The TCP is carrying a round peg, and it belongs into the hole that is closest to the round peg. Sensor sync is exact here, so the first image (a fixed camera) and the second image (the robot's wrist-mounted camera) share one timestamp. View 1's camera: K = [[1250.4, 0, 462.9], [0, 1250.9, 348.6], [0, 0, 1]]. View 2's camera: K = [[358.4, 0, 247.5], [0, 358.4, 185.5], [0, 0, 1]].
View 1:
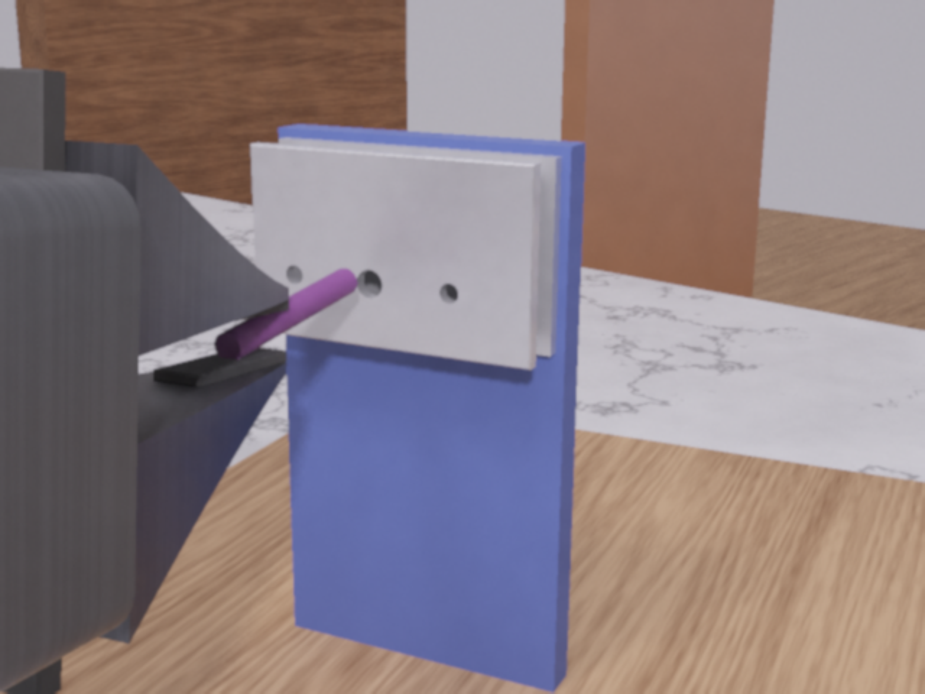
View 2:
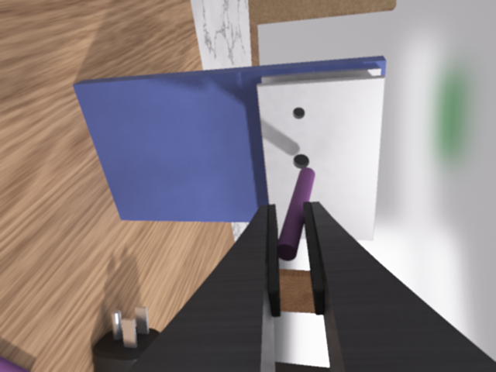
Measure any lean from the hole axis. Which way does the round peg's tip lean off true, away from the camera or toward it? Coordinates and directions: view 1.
Toward
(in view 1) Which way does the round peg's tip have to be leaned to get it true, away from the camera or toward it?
Away
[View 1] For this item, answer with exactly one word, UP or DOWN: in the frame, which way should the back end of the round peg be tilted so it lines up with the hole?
UP
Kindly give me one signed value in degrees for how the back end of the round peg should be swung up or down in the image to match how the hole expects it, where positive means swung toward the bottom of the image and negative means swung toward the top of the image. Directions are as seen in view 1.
-4.5°
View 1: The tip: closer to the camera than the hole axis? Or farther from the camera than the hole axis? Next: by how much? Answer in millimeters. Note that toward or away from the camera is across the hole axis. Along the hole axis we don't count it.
Closer, 1.4 mm
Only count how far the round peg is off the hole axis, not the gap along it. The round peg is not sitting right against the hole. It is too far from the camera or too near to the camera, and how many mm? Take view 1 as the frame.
Too near to the camera, by 1.4 mm.
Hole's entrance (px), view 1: (369, 284)
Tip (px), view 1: (345, 281)
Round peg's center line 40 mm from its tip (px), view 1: (247, 336)
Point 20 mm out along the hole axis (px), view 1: (326, 301)
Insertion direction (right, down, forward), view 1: [0.43, -0.25, 0.87]
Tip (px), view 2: (307, 174)
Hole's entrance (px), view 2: (301, 161)
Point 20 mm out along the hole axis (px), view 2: (297, 185)
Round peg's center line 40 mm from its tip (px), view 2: (290, 237)
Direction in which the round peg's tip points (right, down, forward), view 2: [0.27, -0.51, 0.82]
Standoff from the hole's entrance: 11.4 mm
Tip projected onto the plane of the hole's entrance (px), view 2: (308, 161)
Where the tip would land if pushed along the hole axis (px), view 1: (369, 271)
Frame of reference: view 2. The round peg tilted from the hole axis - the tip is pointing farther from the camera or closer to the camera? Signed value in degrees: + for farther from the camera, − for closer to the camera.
-0.9
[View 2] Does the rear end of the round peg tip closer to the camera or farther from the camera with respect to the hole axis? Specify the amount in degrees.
Farther, 0.9°
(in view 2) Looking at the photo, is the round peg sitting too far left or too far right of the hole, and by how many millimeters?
Too far right, 3.1 mm
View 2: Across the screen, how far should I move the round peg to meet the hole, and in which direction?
3.1 mm to the left
